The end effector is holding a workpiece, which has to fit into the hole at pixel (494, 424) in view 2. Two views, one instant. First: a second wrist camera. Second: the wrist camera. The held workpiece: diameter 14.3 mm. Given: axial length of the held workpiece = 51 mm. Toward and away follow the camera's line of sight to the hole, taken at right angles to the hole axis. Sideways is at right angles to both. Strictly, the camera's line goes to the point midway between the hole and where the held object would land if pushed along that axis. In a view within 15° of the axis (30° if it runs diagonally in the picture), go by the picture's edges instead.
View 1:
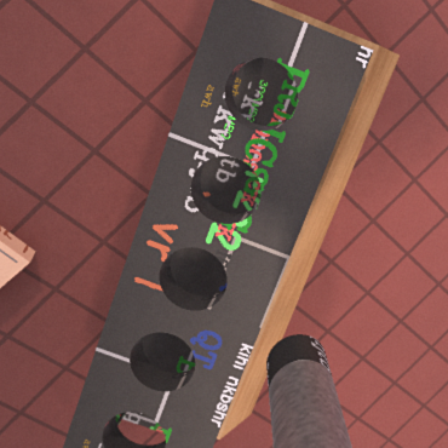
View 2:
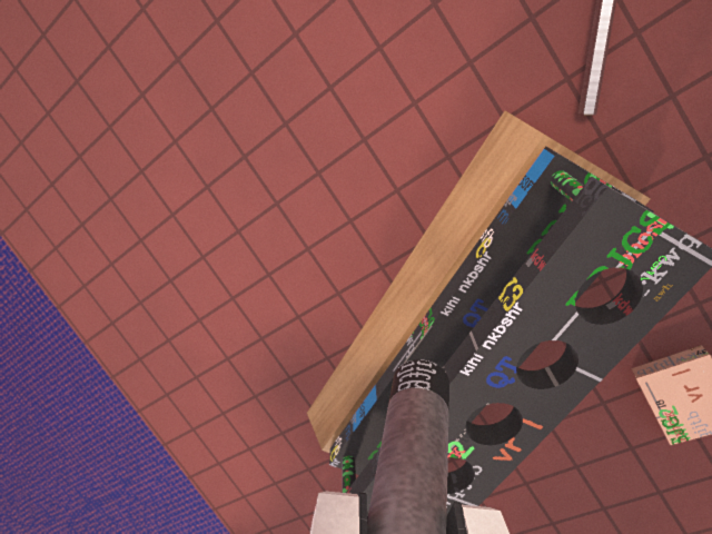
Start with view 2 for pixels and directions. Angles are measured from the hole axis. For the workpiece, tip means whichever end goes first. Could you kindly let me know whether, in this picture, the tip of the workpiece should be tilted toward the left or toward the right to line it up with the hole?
The tip should be tilted toward the left.

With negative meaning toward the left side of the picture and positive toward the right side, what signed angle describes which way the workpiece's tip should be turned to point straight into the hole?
-11°

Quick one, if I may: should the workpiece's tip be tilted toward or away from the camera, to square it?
Toward

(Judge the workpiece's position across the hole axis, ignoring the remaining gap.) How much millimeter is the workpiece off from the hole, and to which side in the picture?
15 mm to the left

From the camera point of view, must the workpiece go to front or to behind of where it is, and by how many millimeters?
To behind, 27 mm
